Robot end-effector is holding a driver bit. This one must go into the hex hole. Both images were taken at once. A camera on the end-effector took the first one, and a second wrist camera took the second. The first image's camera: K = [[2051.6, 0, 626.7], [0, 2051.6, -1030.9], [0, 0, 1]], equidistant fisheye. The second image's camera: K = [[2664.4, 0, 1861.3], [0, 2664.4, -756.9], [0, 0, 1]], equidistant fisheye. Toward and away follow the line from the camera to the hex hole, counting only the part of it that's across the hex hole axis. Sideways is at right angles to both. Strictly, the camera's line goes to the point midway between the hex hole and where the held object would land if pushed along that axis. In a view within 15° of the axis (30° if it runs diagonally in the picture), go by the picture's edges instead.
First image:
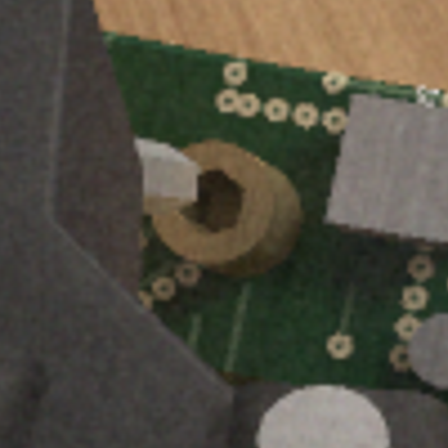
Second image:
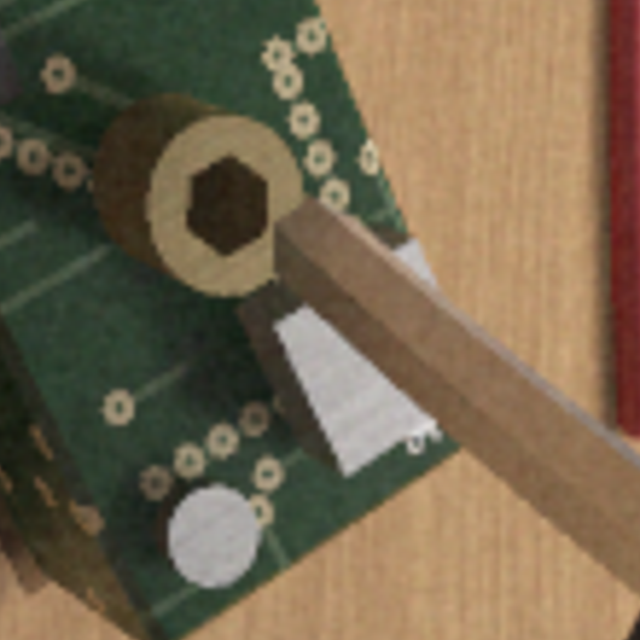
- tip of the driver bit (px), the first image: (167, 180)
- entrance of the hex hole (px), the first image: (211, 201)
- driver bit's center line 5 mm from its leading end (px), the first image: (151, 177)
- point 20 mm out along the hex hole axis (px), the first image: (112, 148)
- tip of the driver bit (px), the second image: (308, 241)
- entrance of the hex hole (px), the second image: (227, 205)
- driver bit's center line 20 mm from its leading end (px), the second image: (504, 413)
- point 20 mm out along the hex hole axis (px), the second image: (418, 283)
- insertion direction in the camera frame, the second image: [-0.88, 0.08, 0.46]
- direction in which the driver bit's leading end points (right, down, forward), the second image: [-0.84, -0.11, 0.53]
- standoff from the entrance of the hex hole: 9.3 mm
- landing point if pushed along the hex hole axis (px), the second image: (226, 206)
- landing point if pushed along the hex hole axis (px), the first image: (210, 203)
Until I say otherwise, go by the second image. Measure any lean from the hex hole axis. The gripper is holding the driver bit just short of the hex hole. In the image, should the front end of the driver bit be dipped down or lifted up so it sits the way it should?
down
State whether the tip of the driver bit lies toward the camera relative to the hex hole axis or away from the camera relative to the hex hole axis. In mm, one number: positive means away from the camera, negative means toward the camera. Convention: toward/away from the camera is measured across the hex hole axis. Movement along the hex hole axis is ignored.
-0.1
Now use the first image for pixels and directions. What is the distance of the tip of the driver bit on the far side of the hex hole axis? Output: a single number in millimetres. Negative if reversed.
0.0
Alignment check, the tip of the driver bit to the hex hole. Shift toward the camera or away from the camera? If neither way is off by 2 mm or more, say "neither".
neither
